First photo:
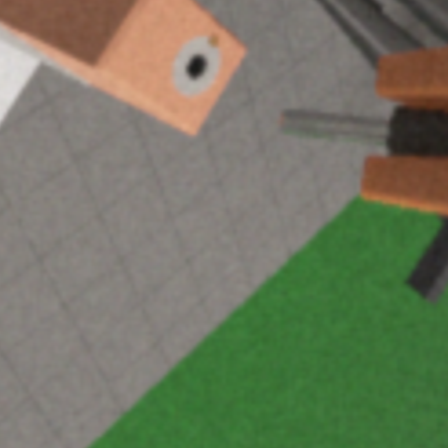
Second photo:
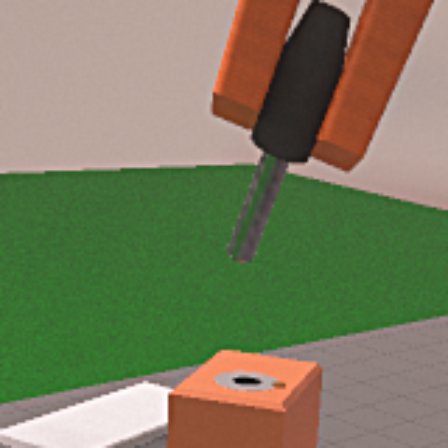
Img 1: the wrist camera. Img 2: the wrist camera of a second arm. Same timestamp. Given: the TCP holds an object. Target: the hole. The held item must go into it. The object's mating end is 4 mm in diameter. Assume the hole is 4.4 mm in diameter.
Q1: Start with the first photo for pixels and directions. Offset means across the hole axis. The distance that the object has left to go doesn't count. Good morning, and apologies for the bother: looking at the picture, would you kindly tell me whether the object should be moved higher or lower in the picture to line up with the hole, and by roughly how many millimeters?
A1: Higher, by 2.0 mm

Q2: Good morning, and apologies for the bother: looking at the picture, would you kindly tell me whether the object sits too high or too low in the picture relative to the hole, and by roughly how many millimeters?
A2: Too low, by 2.0 mm

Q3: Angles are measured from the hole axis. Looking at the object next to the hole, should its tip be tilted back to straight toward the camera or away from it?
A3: Its tip should be tilted back away from the camera.

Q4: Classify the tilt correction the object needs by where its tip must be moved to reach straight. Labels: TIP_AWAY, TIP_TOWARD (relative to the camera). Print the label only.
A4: TIP_AWAY

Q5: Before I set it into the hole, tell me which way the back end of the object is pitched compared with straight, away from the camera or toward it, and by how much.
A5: Away from the camera by 13°

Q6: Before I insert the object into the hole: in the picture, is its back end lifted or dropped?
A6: Lifted

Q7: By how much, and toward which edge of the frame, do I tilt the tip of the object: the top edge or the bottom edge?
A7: 17° toward the top edge
